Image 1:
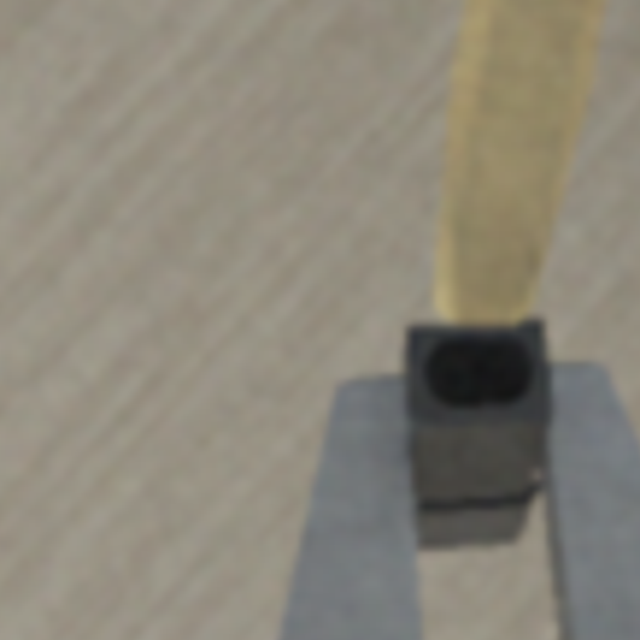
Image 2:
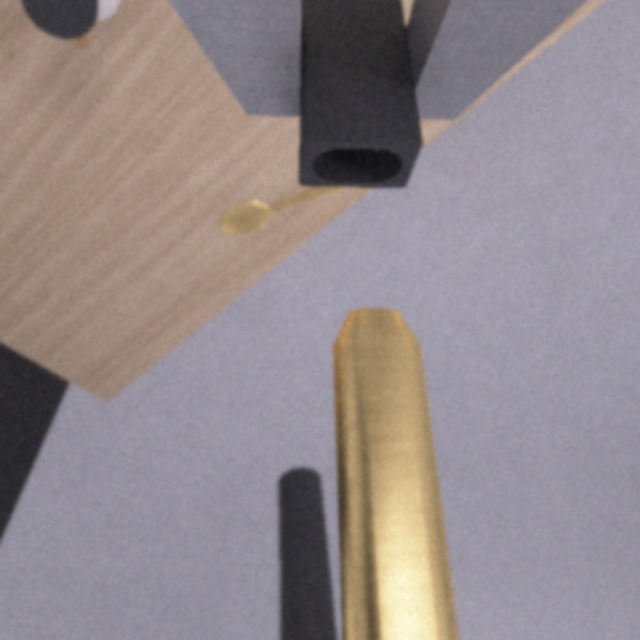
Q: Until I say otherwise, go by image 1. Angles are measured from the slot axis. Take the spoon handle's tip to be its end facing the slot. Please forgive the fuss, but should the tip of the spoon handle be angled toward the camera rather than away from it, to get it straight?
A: Yes

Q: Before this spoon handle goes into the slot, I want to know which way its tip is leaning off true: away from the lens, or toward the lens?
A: Away from the lens

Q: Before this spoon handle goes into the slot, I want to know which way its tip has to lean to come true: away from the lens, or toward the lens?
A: Toward the lens

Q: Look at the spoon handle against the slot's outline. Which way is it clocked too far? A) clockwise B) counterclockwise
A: A

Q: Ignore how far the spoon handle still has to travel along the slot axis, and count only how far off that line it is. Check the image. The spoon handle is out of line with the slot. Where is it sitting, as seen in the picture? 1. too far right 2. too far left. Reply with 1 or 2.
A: 2
